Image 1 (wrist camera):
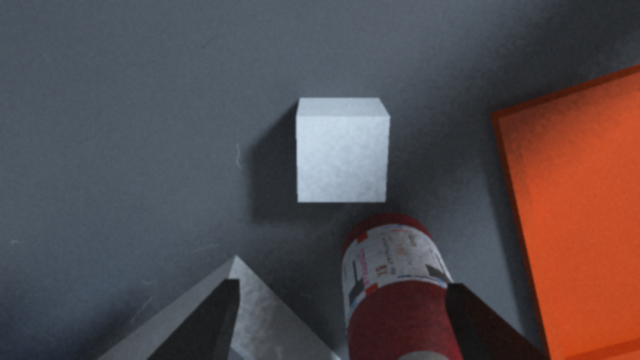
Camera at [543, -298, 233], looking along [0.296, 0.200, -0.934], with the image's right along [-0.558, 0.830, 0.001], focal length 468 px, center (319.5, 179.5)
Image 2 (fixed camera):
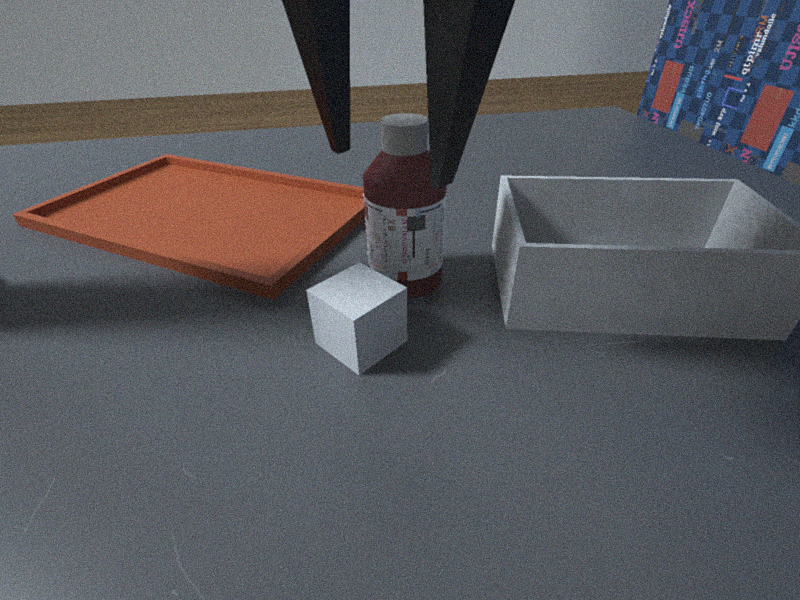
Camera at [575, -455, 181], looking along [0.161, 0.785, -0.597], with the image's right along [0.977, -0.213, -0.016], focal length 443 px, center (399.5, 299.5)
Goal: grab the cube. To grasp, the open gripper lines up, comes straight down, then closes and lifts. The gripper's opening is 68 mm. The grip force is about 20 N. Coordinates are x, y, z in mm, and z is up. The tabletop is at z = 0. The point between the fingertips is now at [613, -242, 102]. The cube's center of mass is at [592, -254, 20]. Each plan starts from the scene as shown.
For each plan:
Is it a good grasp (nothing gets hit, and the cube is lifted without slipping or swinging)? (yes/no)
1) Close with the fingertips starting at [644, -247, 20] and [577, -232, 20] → no
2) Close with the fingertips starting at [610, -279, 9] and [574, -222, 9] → yes
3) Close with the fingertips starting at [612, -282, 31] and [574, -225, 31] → yes
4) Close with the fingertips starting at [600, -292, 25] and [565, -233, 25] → yes
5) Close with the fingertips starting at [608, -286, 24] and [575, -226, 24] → yes
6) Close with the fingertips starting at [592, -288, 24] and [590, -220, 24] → yes
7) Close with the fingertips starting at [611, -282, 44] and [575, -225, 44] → no
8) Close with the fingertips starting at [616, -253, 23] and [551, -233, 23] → no
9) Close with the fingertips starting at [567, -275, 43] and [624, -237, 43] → no
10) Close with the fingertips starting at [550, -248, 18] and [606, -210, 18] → no
